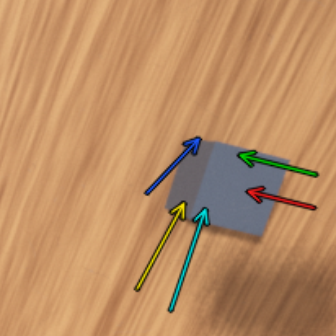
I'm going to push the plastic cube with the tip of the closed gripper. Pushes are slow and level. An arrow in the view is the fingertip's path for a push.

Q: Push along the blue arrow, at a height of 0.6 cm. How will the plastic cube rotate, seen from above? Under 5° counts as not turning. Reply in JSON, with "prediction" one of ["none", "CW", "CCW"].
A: {"prediction": "CW"}
